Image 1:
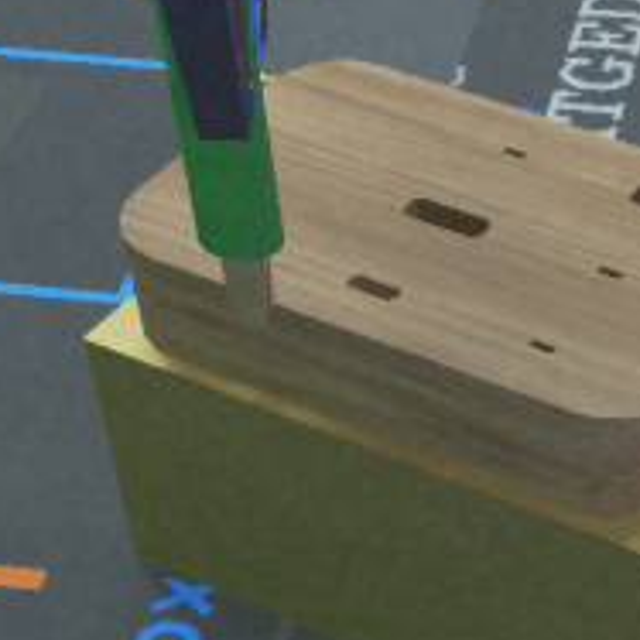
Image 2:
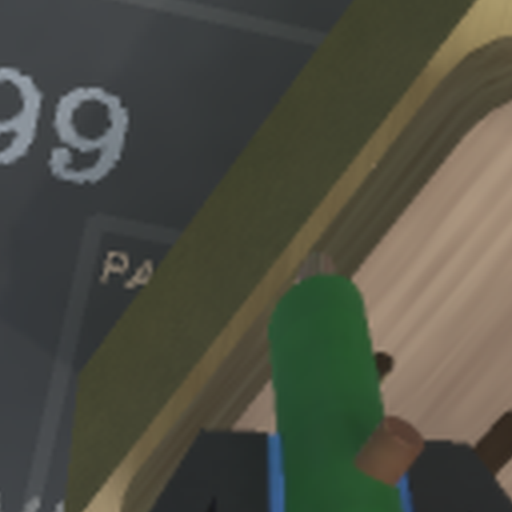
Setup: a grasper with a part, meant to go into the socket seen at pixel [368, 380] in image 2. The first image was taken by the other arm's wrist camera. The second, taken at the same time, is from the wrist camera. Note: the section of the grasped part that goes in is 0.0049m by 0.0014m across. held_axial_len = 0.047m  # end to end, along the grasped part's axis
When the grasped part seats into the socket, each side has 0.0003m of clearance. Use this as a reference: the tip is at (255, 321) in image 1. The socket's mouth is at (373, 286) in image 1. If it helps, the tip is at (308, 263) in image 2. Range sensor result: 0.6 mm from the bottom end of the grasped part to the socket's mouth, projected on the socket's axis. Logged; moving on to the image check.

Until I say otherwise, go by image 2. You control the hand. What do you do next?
Roll the part 5° clockwise, as seen from its tail end. Move the part 3 mm to the right and 12 mm further from the camera. Then push it straight in.
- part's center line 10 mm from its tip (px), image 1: (240, 235)
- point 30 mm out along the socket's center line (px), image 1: (341, 11)
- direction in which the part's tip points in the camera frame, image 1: [-0.01, 0.68, 0.73]
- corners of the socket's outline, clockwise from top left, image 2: (378, 350), (398, 362), (358, 409), (338, 398)
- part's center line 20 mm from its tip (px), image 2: (326, 392)
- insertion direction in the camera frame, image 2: [-0.02, -0.50, 0.86]
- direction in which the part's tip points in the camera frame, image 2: [-0.02, -0.50, 0.86]
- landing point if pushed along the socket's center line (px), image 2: (308, 260)
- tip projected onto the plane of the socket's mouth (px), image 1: (256, 326)
